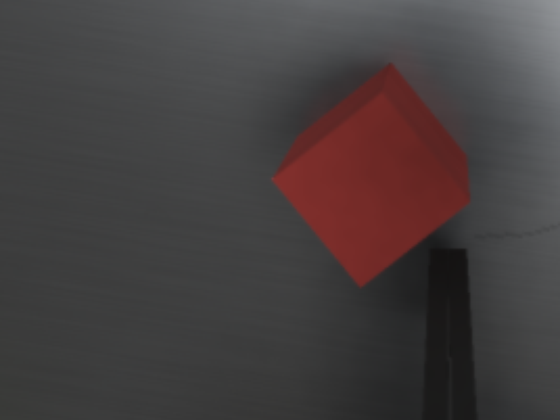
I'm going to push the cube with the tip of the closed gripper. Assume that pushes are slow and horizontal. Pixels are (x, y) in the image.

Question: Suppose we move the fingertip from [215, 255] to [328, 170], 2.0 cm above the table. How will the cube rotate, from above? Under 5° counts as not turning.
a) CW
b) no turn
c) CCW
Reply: a
